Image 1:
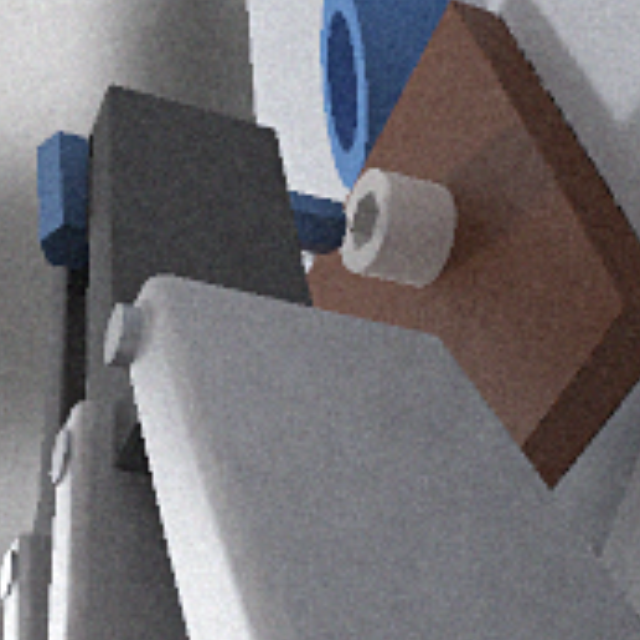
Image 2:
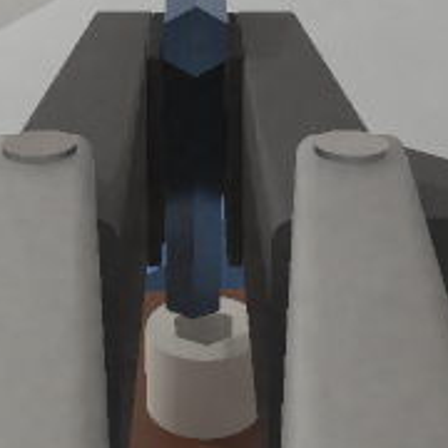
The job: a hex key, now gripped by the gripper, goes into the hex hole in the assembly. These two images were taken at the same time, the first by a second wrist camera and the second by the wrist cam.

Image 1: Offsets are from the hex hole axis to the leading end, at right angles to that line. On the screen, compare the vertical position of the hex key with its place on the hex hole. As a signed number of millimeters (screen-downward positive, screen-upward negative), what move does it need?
-1.9 mm
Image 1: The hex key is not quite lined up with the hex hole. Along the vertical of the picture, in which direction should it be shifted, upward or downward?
Upward
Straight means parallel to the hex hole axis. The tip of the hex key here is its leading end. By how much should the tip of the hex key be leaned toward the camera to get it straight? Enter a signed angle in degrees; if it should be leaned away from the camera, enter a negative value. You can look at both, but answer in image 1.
2°
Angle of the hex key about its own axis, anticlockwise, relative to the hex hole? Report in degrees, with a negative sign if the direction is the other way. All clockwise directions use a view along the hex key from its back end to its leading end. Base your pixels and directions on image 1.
-4
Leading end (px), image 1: [337, 229]
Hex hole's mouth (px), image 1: [364, 220]
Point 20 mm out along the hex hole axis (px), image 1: [217, 185]
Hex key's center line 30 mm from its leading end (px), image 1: [108, 181]
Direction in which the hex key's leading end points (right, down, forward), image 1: [0.92, 0.19, 0.35]
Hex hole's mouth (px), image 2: [204, 326]
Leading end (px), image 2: [193, 304]
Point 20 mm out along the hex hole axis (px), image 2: [205, 160]
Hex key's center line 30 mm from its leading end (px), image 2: [195, 50]
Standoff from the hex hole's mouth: 3.5 mm
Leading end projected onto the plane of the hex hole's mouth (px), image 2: [192, 332]
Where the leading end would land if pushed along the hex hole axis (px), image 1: [361, 234]
